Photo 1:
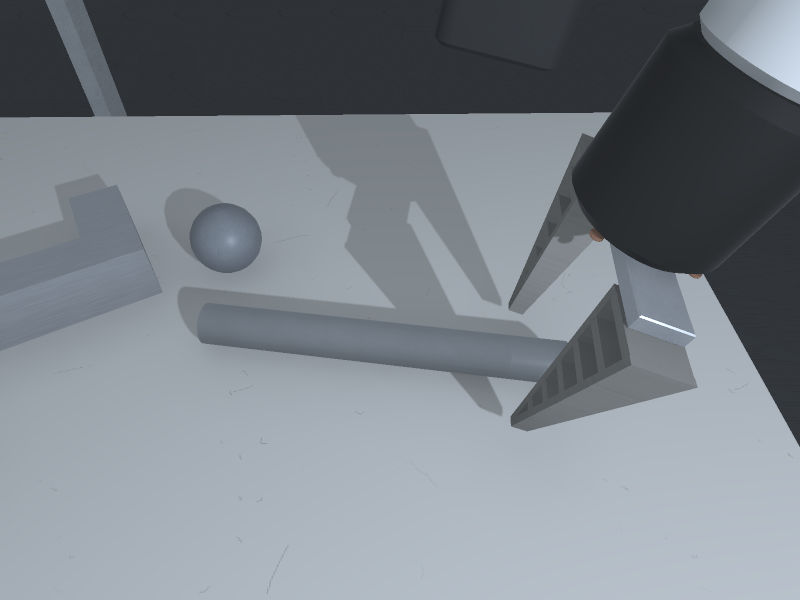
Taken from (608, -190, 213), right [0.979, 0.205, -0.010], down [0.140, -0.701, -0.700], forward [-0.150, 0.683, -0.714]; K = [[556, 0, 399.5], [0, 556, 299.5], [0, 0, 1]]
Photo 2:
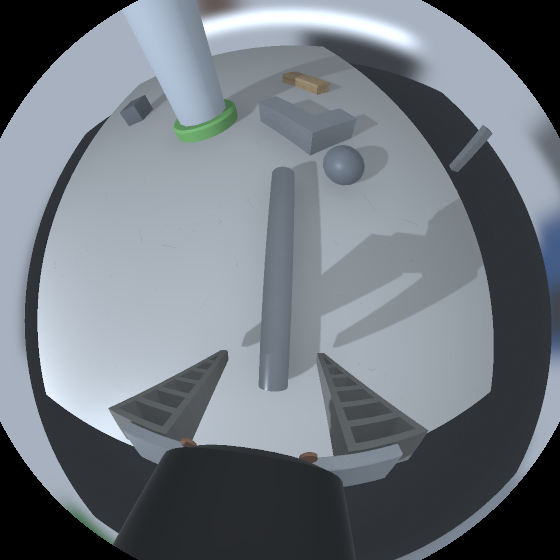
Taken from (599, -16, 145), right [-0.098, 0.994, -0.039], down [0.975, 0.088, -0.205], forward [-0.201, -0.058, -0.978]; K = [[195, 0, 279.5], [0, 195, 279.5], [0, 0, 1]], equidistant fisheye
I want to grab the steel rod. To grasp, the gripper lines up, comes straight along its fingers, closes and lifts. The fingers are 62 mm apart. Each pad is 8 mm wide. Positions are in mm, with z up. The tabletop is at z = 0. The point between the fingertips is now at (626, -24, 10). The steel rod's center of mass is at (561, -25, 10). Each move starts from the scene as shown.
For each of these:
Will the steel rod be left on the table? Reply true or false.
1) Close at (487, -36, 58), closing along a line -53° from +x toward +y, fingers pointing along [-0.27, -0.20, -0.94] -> true
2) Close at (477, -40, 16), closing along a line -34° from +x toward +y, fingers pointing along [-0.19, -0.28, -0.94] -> true
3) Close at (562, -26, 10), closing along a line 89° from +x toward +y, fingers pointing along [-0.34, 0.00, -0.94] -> false
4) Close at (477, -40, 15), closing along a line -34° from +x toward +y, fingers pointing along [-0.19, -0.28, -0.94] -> true
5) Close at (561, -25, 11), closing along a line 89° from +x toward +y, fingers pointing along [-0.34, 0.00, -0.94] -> false
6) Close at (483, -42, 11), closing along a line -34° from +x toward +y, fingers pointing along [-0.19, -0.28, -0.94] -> true
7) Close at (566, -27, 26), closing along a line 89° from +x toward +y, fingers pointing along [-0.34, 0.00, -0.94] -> true
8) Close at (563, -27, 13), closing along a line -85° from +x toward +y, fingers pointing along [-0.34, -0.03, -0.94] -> false
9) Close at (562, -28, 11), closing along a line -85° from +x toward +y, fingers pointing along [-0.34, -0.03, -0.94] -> false
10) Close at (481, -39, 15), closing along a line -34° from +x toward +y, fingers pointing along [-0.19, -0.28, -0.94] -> true
